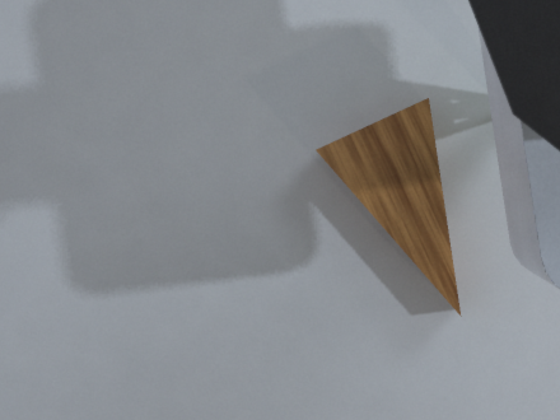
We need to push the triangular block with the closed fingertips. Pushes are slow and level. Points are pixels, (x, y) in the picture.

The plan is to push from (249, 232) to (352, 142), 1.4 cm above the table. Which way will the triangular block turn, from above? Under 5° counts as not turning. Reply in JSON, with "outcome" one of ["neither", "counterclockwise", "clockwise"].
{"outcome": "clockwise"}
